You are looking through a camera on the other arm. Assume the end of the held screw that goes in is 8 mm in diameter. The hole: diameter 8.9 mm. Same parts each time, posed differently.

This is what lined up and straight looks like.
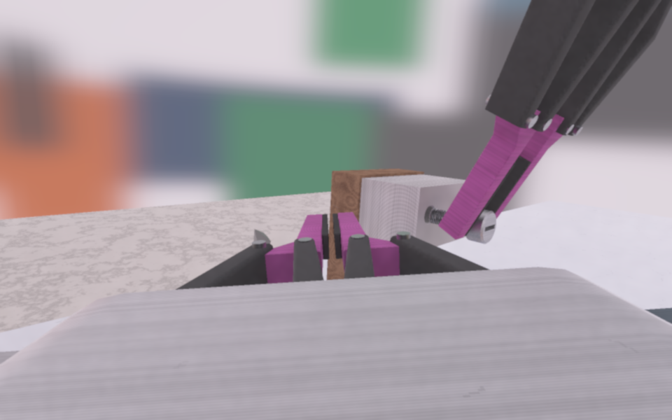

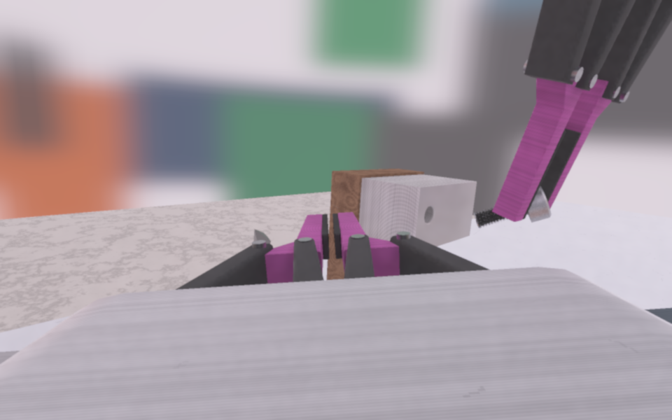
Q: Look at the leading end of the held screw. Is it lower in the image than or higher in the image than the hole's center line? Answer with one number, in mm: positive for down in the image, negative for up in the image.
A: -2.0

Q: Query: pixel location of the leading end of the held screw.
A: (476, 220)

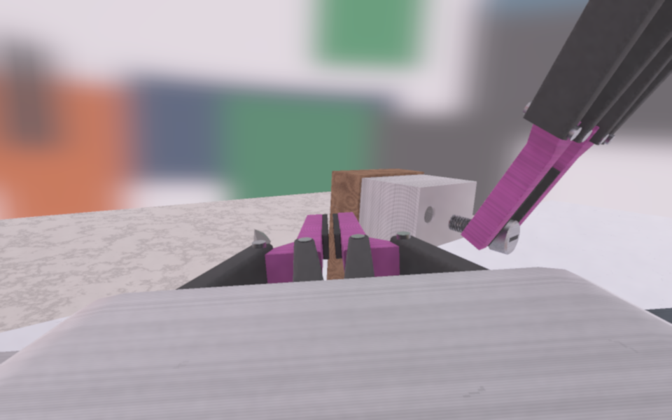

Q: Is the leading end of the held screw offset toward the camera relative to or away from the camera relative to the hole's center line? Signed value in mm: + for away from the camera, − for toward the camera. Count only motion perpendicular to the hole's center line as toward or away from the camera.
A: 1.1

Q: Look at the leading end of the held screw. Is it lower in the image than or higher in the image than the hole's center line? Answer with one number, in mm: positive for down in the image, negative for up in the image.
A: 1.1

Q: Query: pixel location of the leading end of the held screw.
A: (452, 222)

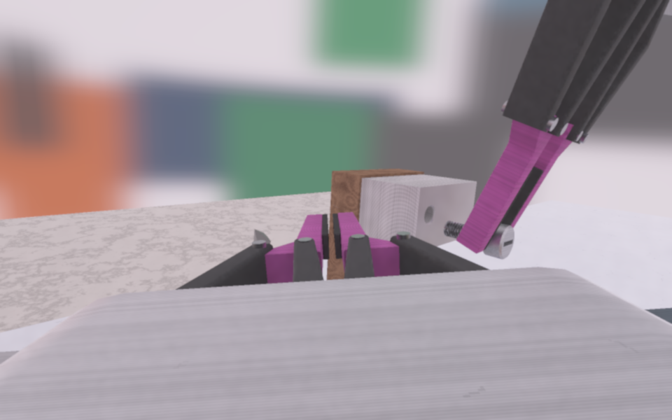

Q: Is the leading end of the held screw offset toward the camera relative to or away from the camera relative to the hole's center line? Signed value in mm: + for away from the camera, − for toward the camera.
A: 0.9

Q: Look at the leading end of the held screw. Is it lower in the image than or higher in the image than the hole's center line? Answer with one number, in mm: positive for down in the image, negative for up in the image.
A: 4.5

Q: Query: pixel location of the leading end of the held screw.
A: (447, 228)

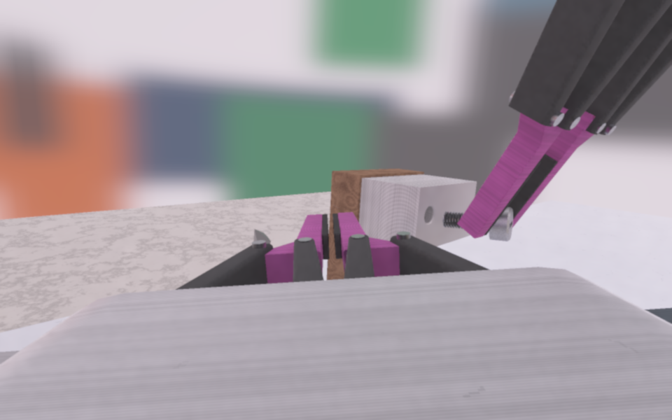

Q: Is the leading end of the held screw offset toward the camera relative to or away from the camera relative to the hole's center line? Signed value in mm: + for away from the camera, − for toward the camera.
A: -2.9

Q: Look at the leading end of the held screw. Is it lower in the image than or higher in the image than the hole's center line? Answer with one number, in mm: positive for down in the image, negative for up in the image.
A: 0.5

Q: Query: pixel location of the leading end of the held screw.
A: (444, 219)
